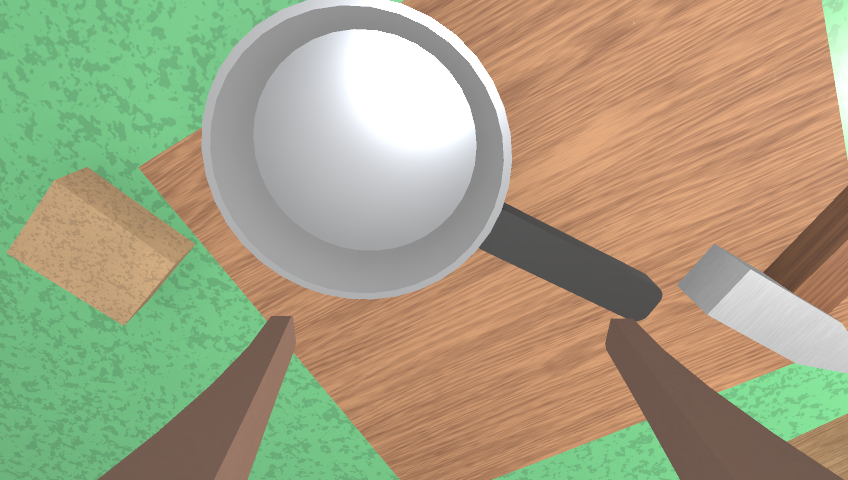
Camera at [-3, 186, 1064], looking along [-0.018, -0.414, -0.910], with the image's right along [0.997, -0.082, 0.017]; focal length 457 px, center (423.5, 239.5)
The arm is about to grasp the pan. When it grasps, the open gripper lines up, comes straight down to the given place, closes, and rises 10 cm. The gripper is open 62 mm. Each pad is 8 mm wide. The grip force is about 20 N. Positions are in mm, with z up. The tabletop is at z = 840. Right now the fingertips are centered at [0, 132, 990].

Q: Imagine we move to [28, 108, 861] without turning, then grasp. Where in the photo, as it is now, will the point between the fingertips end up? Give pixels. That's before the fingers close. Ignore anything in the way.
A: [495, 207]

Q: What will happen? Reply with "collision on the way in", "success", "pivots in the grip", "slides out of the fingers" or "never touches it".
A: pivots in the grip

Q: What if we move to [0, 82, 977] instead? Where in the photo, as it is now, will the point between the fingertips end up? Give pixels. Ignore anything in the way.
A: [459, 457]

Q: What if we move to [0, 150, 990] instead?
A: [446, 247]
